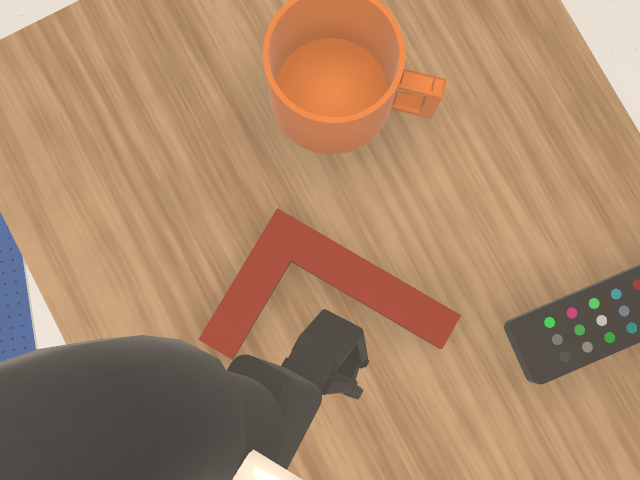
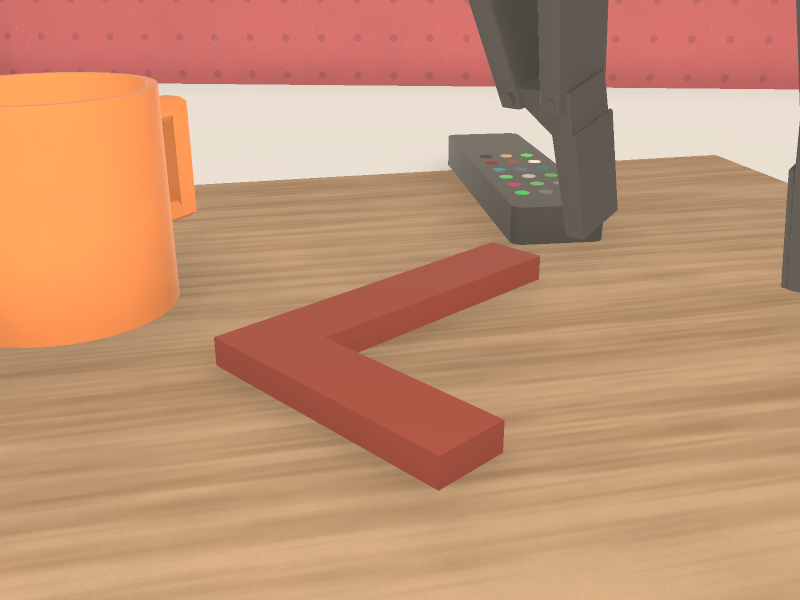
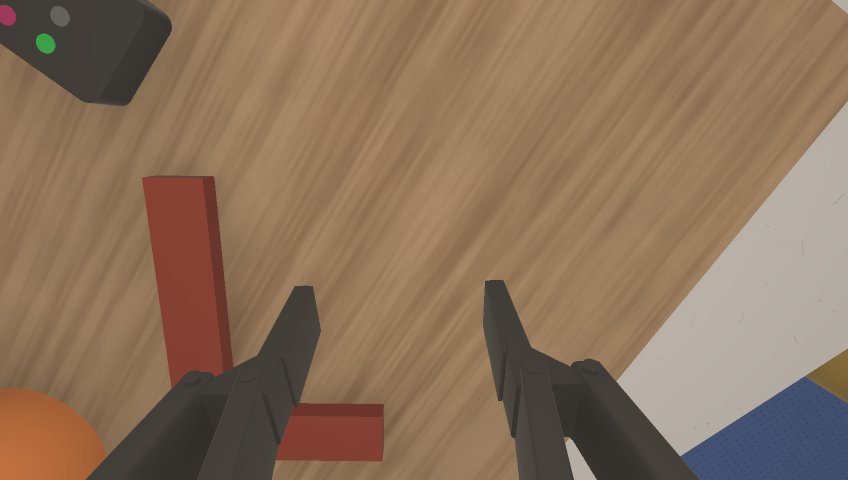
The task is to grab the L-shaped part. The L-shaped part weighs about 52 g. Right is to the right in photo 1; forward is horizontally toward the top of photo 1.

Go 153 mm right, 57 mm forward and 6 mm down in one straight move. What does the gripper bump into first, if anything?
Nothing
